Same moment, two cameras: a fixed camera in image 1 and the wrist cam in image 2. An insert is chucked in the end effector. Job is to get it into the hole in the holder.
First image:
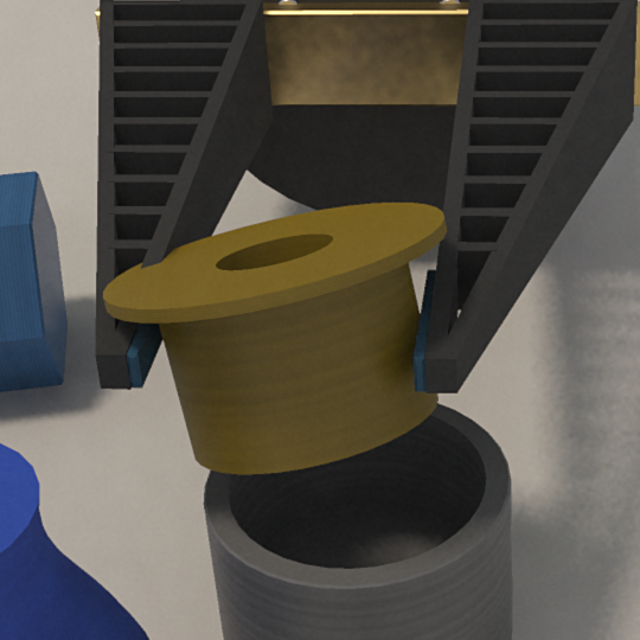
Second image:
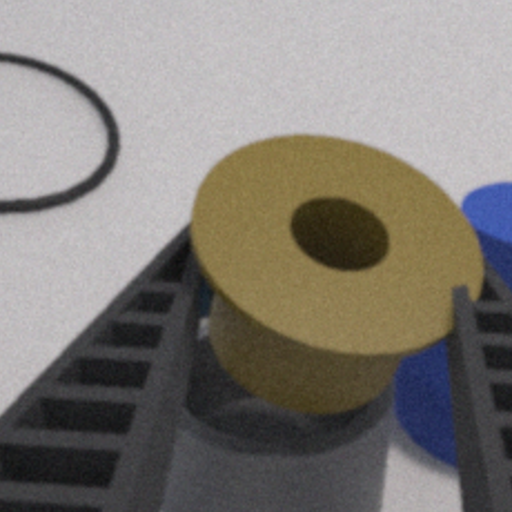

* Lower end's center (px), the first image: (316, 422)
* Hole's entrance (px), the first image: (357, 480)
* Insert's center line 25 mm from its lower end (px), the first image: (278, 266)
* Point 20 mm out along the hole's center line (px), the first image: (349, 376)
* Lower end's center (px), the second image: (305, 330)
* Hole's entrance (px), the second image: (275, 375)
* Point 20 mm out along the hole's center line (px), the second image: (277, 290)
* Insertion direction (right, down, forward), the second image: [-0.03, 0.86, 0.51]
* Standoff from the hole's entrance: 11.3 mm
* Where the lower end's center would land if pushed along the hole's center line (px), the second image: (303, 377)
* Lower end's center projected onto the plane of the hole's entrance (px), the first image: (322, 480)
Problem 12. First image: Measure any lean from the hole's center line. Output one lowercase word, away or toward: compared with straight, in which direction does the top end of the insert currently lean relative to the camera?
away
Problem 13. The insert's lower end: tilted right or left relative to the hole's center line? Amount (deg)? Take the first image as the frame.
Right, 8 degrees
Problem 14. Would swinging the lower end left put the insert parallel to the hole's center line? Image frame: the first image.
Yes
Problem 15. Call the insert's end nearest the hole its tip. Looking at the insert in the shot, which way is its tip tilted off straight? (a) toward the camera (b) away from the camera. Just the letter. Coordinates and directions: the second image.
b
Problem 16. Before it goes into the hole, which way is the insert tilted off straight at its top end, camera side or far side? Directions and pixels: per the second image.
Camera side
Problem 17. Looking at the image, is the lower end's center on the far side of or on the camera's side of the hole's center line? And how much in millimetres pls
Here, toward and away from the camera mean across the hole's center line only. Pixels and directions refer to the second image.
Camera's side, 0.1 mm
